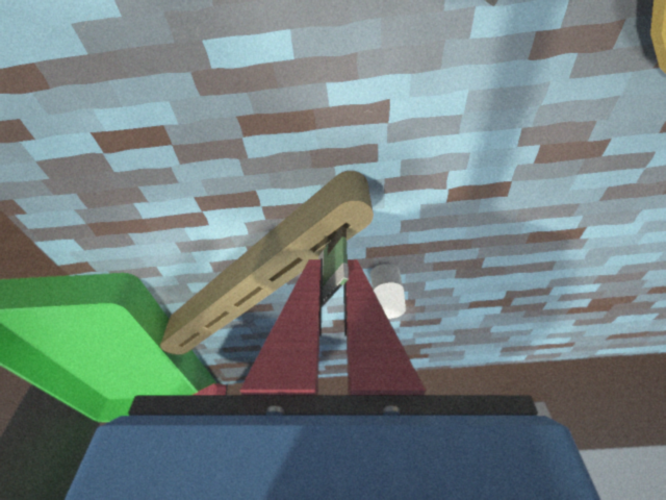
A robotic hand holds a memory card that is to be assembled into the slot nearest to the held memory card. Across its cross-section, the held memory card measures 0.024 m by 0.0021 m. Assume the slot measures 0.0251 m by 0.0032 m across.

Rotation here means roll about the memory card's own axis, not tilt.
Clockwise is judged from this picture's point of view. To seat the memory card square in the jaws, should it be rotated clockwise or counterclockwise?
Counterclockwise
